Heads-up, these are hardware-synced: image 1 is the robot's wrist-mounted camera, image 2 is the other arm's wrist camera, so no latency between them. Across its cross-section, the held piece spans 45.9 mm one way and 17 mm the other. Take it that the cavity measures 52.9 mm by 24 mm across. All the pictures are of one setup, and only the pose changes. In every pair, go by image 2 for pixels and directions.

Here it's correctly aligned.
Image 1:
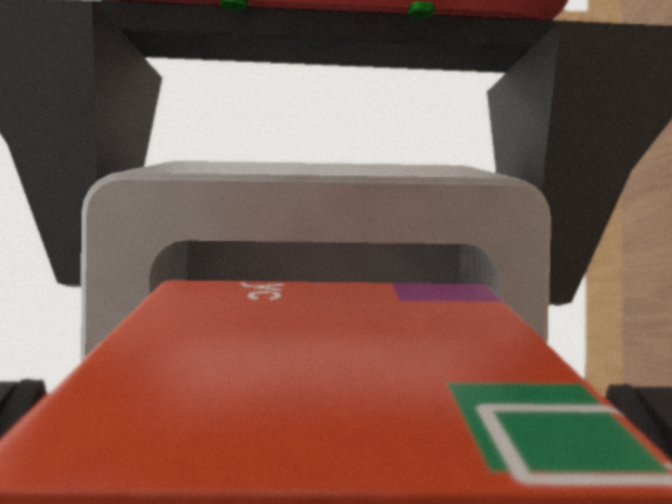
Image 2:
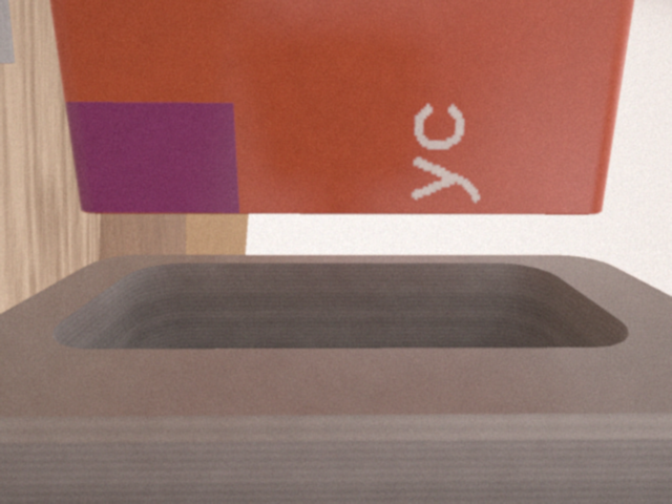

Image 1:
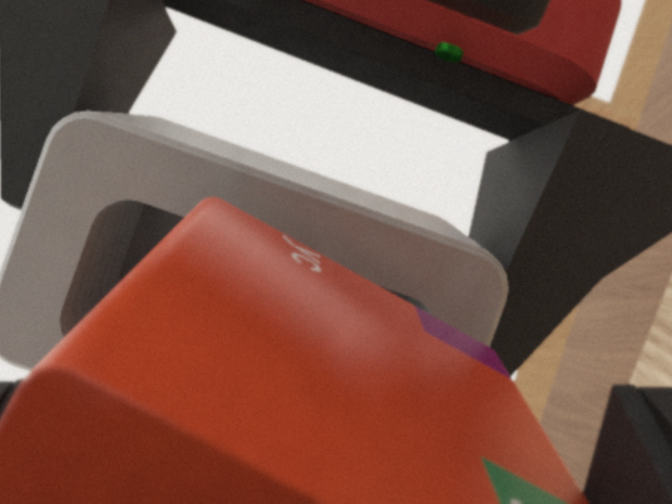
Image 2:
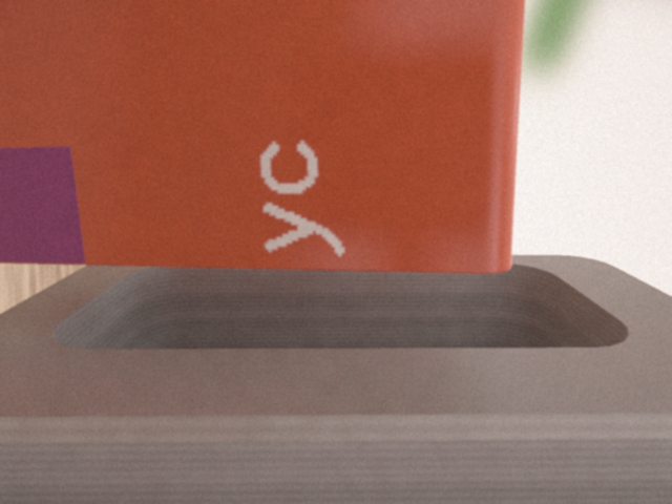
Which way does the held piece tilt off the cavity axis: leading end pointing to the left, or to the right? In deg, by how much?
right, 1 deg

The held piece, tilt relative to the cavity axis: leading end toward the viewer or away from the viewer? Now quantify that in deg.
toward, 4 deg

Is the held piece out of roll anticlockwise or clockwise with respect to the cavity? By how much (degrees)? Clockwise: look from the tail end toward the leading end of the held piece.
clockwise, 10 deg

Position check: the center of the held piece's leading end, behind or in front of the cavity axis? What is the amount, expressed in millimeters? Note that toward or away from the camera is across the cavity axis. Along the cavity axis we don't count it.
in front, 5 mm

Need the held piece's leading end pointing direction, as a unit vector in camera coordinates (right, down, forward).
[0.02, 0.98, 0.19]

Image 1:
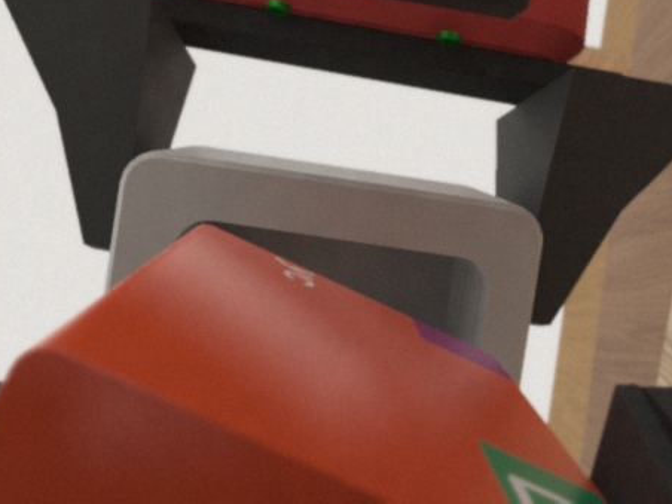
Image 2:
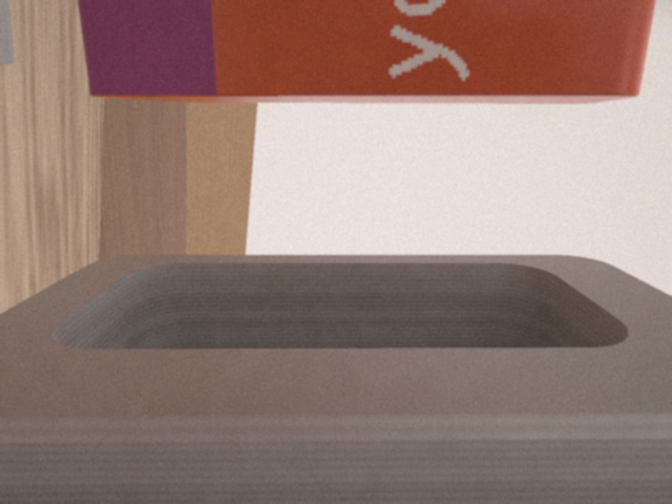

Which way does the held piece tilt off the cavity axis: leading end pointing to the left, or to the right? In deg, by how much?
0 deg

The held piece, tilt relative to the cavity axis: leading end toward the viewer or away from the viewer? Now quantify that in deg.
away, 1 deg

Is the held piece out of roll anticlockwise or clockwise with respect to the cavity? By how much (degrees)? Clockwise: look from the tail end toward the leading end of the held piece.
clockwise, 16 deg

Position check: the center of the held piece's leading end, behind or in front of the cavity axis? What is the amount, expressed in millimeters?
in front, 1 mm

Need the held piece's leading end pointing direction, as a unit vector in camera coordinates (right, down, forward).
[-0.01, 0.96, 0.27]

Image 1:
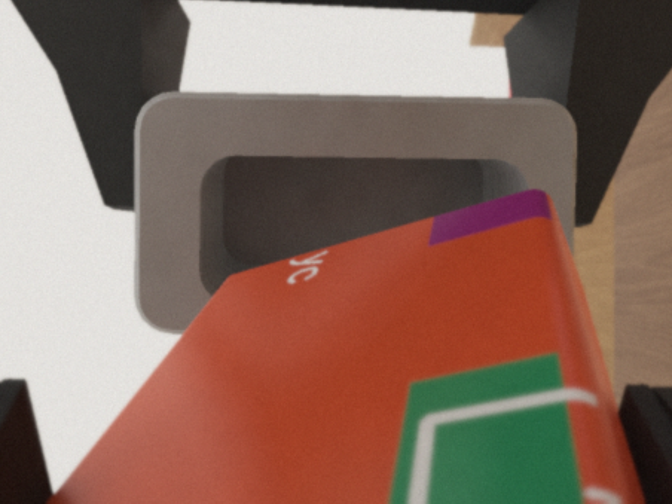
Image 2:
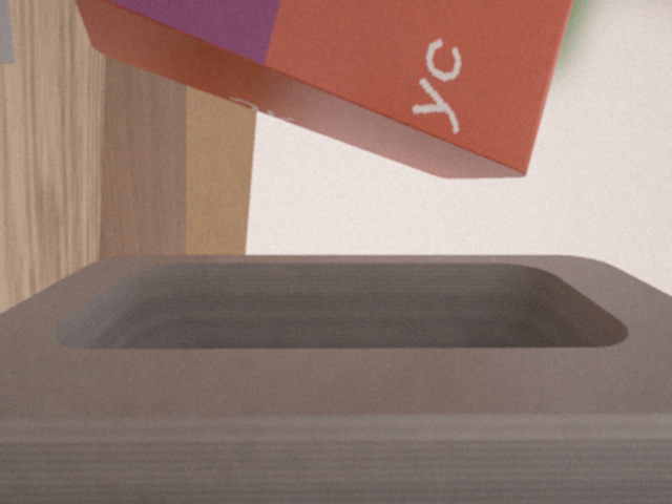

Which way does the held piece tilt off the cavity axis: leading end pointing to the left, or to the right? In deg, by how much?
left, 15 deg

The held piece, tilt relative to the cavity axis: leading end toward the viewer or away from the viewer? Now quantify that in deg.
toward, 14 deg

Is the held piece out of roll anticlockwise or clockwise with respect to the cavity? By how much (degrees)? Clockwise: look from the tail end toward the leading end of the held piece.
anticlockwise, 22 deg

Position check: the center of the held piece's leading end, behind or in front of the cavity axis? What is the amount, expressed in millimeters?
behind, 5 mm

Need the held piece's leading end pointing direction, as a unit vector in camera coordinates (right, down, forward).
[-0.25, 0.97, 0.01]
